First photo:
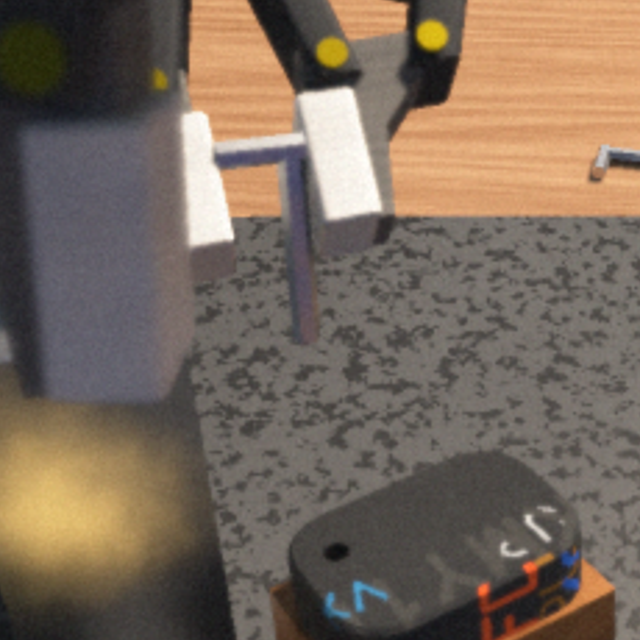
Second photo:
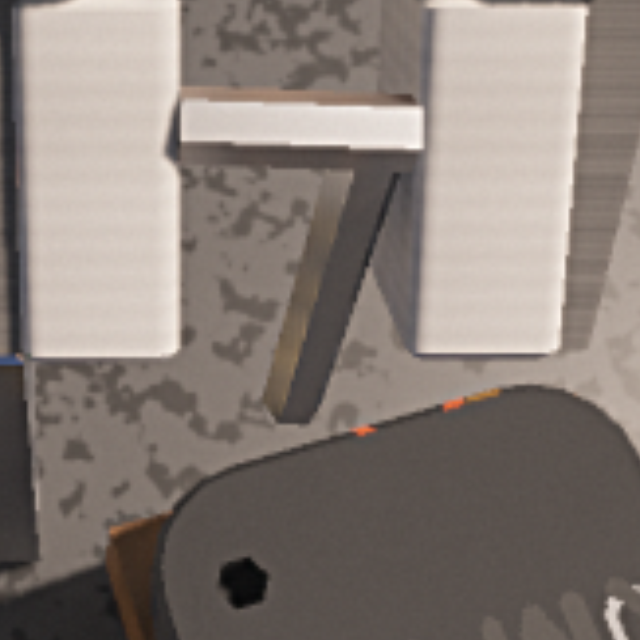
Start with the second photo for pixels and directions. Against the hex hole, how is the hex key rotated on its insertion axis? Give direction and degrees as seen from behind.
Clockwise 16°

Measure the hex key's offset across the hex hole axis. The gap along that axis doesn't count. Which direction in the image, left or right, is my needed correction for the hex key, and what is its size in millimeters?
Left, 0.6 mm

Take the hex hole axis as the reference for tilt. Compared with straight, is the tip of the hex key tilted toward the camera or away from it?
The tip is tilted 8° toward the camera.

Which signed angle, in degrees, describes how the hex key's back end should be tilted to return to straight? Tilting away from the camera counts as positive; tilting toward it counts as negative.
-8°

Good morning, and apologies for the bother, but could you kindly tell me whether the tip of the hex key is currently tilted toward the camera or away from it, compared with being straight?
Toward

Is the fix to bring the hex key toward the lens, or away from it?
Toward the lens, 1.3 mm.

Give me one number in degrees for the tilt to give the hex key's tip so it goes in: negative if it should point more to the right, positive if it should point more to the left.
-2°

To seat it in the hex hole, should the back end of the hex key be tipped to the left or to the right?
left
